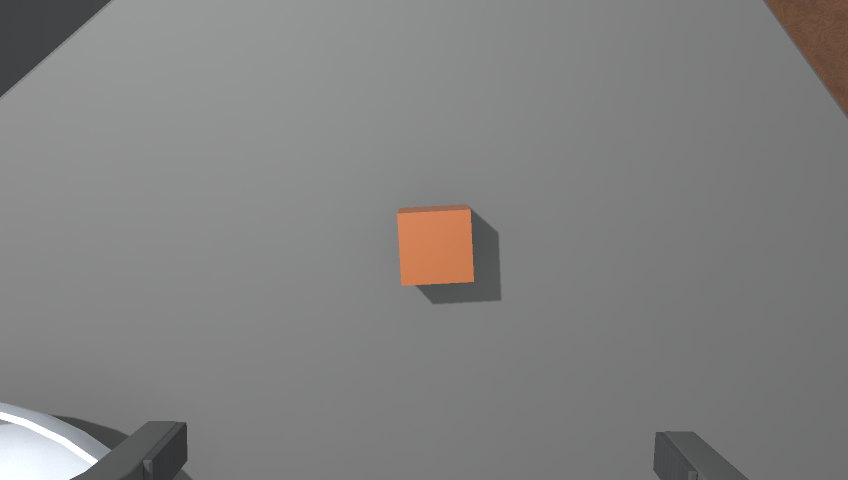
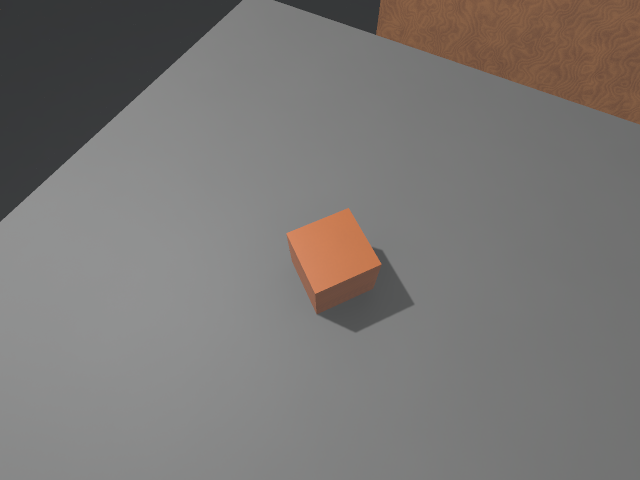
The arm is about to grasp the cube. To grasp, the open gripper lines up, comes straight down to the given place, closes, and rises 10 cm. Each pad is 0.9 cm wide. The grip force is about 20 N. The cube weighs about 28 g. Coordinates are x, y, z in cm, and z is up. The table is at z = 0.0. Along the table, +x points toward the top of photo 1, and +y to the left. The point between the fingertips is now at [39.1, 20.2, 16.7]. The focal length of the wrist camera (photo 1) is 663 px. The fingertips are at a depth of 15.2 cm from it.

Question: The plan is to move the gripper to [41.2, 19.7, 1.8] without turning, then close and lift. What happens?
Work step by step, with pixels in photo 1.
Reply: Open fingertips: [314, 253] and [552, 258]
Their height above the table: 1.8 cm
Way in: clear.
The fingers overlap it by 1.3 cm from their tips.
Width at the pads: 3.1 cm
Once gripped, the pads press on it head-on.
Weight: about 28 g
Center of mass: [435, 243], 0.5 cm horizontally from the middle of where it's gripped
The pads can hold that.
Answer: It's held firmly, and lifts cleanly.
